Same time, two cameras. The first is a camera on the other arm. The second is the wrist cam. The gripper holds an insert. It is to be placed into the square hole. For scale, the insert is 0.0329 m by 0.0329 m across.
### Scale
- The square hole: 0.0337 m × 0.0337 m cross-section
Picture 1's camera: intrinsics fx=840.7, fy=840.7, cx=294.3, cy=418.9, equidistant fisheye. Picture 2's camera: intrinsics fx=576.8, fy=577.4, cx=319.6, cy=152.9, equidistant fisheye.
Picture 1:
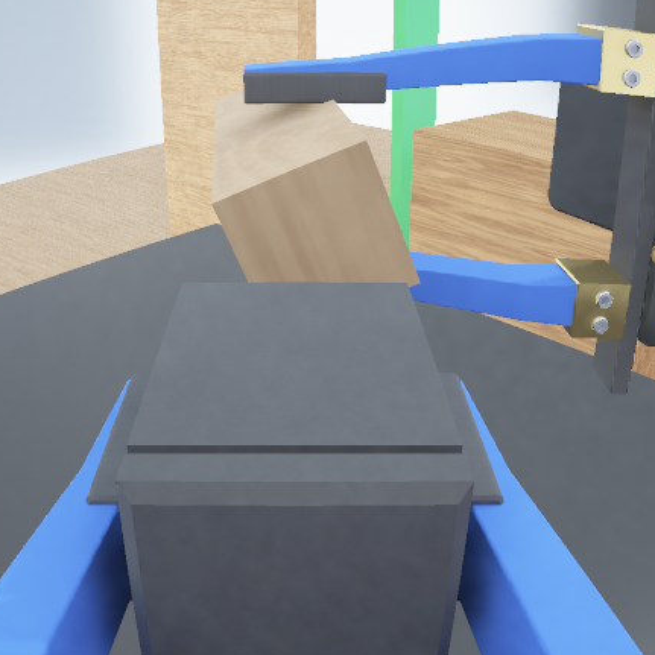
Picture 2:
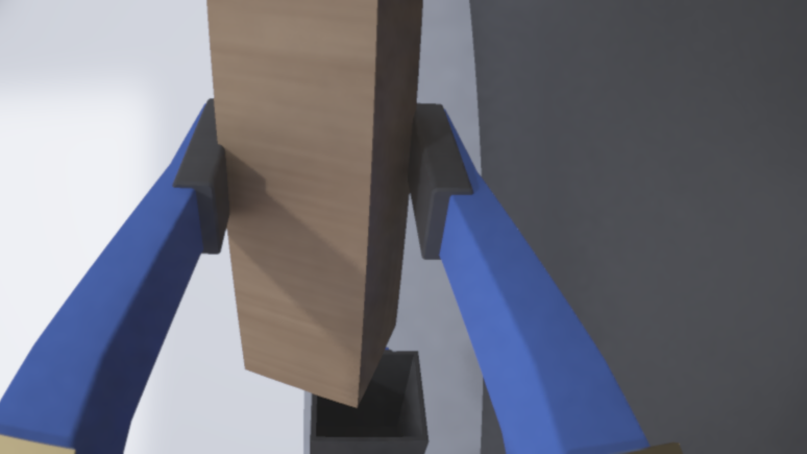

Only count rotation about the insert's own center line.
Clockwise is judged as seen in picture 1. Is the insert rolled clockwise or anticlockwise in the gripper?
anticlockwise

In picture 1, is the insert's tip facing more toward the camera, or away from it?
toward

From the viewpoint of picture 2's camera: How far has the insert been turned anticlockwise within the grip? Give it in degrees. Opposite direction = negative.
-22

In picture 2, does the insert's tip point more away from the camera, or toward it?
away

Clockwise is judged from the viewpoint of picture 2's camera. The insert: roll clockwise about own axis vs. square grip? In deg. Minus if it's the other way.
22
